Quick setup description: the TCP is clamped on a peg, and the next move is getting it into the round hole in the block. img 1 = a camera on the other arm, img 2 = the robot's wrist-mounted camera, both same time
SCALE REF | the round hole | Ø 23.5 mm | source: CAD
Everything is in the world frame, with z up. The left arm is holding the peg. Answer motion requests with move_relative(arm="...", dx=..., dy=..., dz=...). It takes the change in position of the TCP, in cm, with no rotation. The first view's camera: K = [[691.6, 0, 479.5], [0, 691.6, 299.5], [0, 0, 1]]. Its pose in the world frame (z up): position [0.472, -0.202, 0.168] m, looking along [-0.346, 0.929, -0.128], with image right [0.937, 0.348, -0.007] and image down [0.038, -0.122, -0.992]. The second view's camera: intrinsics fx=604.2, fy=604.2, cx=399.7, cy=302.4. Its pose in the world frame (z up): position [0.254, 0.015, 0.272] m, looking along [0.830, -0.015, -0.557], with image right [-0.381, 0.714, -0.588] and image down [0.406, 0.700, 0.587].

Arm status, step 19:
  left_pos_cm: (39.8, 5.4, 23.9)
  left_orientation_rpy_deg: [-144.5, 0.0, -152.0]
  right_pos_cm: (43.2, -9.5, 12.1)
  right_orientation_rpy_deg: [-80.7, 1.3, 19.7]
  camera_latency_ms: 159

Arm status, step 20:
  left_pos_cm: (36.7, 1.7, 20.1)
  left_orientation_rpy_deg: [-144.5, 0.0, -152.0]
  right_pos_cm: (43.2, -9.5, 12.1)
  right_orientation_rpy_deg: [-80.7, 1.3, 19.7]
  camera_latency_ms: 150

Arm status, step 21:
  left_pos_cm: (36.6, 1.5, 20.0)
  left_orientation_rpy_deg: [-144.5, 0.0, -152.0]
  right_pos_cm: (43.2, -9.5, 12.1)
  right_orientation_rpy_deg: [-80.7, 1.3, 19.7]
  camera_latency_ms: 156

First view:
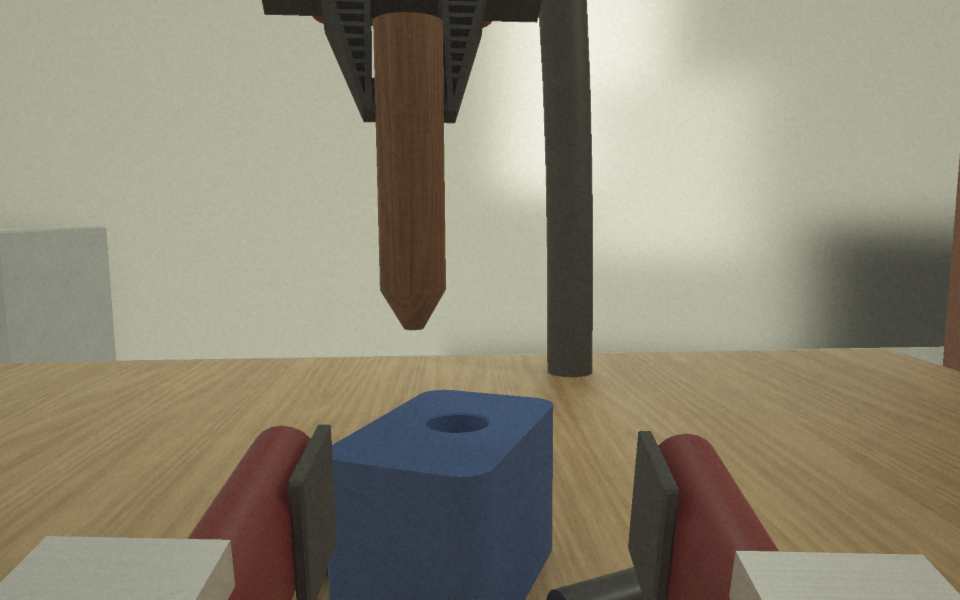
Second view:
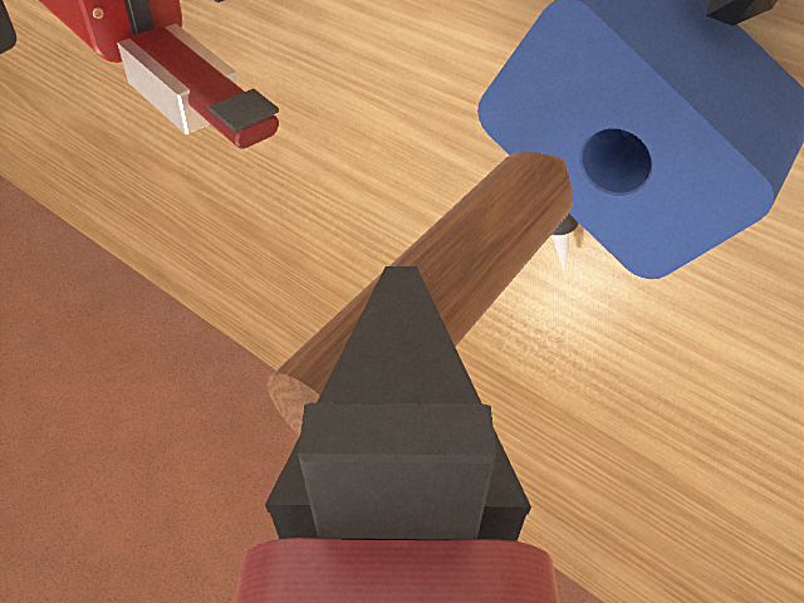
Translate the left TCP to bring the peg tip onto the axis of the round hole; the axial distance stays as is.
move_relative(arm="left", dx=1.1, dy=1.3, dz=0.0)
